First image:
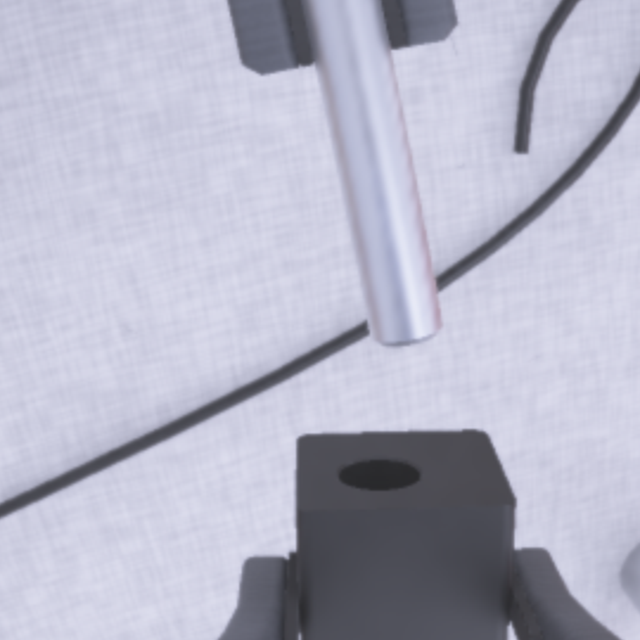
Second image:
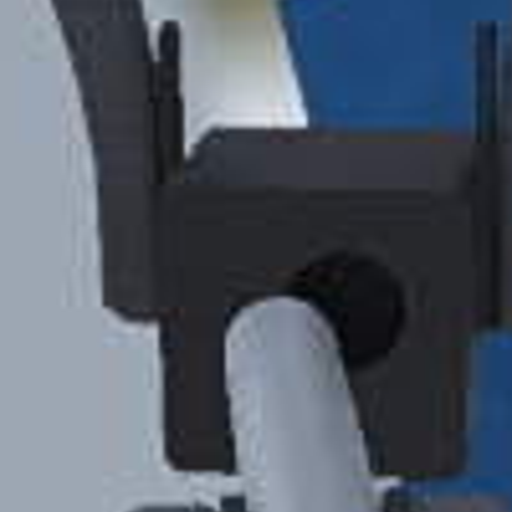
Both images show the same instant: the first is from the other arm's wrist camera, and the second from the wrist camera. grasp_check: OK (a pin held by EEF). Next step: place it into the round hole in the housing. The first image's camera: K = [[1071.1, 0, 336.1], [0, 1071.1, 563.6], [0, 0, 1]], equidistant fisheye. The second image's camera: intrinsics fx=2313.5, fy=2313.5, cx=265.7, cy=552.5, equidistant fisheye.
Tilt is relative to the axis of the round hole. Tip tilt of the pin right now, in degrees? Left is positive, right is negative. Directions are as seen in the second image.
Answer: +10.1°
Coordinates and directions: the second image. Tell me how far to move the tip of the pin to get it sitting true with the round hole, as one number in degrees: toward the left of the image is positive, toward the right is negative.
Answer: -10.1°
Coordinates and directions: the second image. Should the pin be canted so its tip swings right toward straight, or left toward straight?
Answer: Right
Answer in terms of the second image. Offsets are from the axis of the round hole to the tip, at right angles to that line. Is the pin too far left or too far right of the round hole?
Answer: left
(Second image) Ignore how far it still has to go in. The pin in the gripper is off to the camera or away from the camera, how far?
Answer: To the camera, 1.9 mm.
